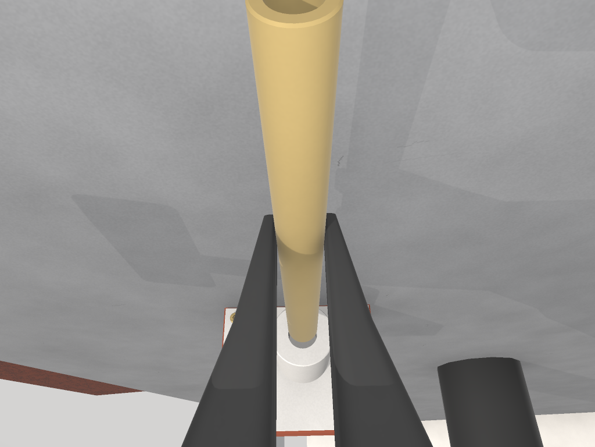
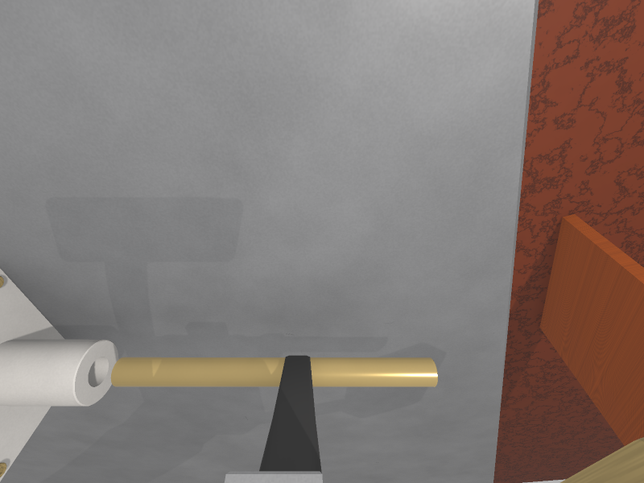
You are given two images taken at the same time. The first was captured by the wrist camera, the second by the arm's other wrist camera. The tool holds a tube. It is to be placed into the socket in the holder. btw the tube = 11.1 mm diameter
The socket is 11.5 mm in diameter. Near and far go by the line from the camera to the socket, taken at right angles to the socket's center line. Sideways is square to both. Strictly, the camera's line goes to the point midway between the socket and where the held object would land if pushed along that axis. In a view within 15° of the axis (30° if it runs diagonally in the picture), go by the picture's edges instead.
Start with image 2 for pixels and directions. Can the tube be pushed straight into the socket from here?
Yes. It's lined up and straight, so guide it straight in.

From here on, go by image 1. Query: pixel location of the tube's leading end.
(302,327)

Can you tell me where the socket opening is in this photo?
(302,333)

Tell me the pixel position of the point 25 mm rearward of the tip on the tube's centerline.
(302,305)

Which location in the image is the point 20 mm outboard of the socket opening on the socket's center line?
(302,318)

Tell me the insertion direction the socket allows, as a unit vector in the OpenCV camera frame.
[0.02, 0.50, 0.87]

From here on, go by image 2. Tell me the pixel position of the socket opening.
(98,371)

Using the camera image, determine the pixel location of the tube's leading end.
(120,371)

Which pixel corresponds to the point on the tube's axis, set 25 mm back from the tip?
(180,371)

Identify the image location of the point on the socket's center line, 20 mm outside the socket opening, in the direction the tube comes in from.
(146,371)

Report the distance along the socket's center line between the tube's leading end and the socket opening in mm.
9 mm

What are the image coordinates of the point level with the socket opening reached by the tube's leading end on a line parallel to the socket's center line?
(98,371)

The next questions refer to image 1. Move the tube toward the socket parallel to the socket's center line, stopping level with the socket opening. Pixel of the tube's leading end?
(302,333)

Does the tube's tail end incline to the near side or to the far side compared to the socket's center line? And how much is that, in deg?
0°
